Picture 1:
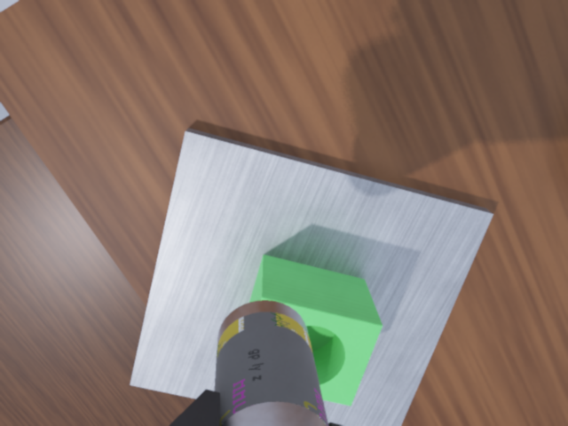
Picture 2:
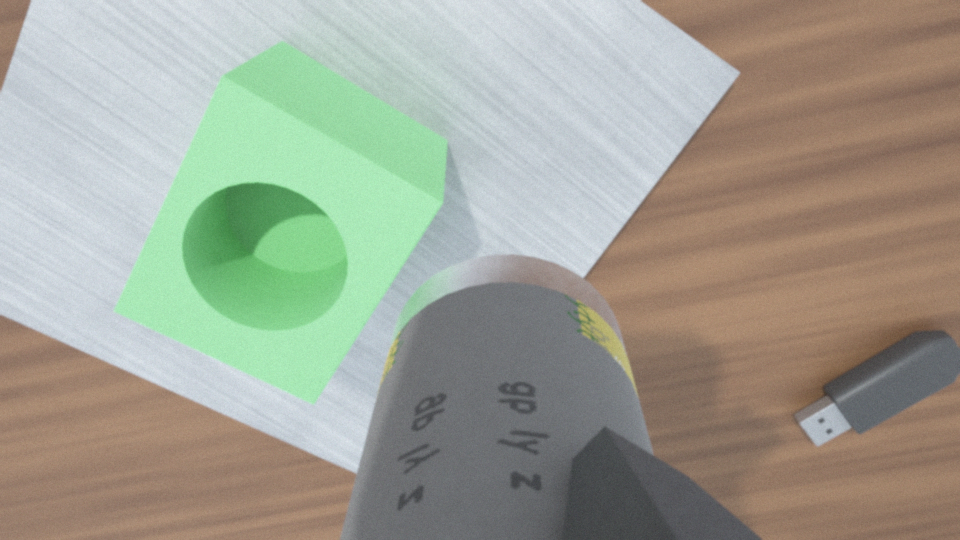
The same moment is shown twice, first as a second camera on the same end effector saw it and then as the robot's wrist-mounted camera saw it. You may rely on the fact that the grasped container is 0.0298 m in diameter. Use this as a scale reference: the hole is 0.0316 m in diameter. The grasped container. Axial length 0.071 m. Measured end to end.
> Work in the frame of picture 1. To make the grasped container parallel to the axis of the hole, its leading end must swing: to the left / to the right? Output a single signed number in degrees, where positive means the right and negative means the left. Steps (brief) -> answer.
Leading end at (262, 335)
30 mm back along its center line: (267, 399)
If it were straight, that would be at (261, 396)
The difference has a component of 6.1 px to the right
At about 3.61 px/mm, that's 6.1 / 3.61 = 1.7 mm
Its back end leans asin(1.7 / 30) = 3° that way, so its leading end points to the left
=> 3

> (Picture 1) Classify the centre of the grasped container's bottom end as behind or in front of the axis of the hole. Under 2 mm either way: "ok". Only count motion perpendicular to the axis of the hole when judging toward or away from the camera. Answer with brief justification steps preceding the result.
Picture 1: leading end at (262, 335), hole at (309, 356)
Picture 2: leading end at (506, 347), hole at (265, 260)
Let g be the gap along the axis, d the offset away from picture 1's camera, and s the offset to the right in picture 1
s ≈ -17.2 mm
In picture 1 it looks -8.5 mm out along the axis: 0.58 g + 0.81 d + 0.05 s = -8.5
In picture 2 it looks 32.0 mm across the axis (right is positive): -0.93 d + 0.36 s = 32.0
Solving: g = 44.2 mm, d = -41.1 mm
=> in front

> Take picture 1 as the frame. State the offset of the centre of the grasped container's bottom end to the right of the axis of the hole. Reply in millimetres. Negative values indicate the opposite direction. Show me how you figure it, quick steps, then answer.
Leading end at (262, 335), hole at (309, 356)
Gap along the axis ≈ 44.6 mm
Pushed straight in, it lands at (264, 275)
Its miss has a component of 40.2 px to the left
Scale that way ≈ 2.33 px/mm
Offset = 40.2 / 2.33 = 17.3 mm
=> -17.3

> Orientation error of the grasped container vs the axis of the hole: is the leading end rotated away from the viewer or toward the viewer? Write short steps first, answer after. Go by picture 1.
Leading end at (262, 335)
30 mm back along its center line: (267, 399)
If it were straight, that would be at (261, 396)
The difference has a component of 3.9 px away from the viewer
At about 2.98 px/mm, that's 3.9 / 2.98 = 1.3 mm
Its back end leans asin(1.3 / 30) = 2° that way, so its leading end points toward the viewer
=> toward
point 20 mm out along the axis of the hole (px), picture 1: (313, 386)
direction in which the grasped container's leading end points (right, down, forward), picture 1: [-0.09, -0.37, 0.93]
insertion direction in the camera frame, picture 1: [-0.03, -0.33, 0.94]
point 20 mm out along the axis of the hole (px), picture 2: (235, 310)
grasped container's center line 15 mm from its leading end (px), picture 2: (506, 423)
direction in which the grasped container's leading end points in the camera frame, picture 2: [0.03, -0.47, 0.88]
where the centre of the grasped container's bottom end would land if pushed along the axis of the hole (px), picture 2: (492, 222)

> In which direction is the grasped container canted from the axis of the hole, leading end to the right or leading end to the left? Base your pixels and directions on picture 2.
right
